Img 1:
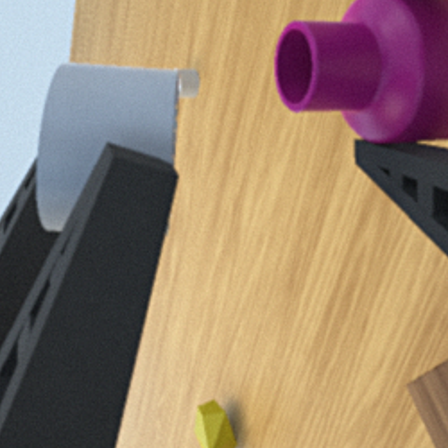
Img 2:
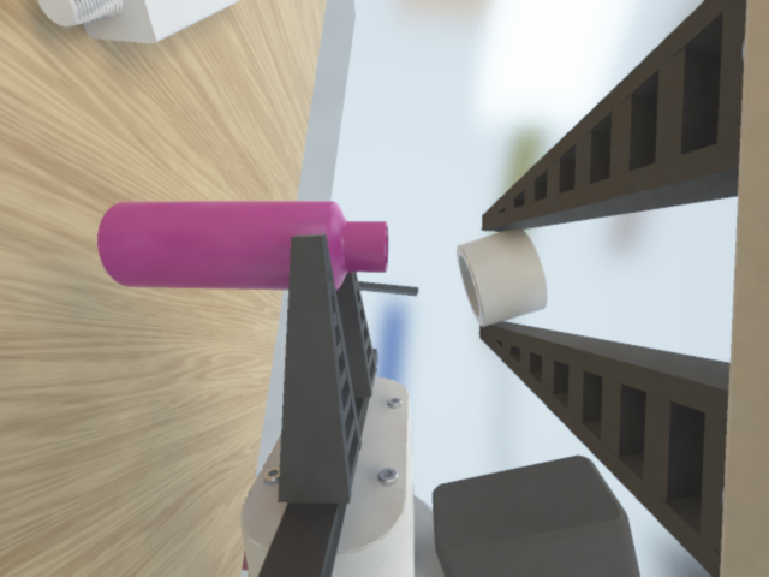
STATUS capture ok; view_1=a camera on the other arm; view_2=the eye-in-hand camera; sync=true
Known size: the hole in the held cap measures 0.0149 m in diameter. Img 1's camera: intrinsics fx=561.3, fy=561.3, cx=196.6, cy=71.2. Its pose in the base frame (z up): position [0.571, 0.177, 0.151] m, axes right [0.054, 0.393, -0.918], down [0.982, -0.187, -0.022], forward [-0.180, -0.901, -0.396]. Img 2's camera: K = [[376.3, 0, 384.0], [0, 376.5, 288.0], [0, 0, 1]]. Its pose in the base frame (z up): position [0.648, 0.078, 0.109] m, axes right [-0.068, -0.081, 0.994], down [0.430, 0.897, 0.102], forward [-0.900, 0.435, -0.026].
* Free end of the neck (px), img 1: (293, 66)
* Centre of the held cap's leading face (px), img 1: (174, 152)
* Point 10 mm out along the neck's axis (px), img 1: (227, 66)
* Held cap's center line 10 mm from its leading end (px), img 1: (90, 146)
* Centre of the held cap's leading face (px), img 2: (468, 285)
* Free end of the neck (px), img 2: (387, 247)
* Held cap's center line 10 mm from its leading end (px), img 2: (511, 273)
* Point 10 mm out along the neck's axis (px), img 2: (426, 247)
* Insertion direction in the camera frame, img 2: [-1.00, -0.02, 0.07]
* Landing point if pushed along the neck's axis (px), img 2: (384, 284)
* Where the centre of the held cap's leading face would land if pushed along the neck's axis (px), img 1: (319, 145)
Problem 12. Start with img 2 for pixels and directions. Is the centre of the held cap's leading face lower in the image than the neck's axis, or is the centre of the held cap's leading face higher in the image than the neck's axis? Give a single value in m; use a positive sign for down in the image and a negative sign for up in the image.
0.009
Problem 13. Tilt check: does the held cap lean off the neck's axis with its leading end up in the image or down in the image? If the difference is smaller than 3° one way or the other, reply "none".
Down
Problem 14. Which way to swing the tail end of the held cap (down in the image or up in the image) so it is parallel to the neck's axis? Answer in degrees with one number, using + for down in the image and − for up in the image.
17.3
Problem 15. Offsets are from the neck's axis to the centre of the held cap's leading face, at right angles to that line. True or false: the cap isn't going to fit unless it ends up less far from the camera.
False
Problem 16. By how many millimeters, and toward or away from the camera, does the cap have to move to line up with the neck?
9 mm away from the camera.
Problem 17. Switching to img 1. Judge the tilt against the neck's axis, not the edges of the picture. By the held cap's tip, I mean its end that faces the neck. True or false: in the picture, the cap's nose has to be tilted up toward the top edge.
True
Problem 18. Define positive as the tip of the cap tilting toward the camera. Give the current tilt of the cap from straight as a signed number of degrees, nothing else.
16.6
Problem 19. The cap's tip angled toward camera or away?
toward
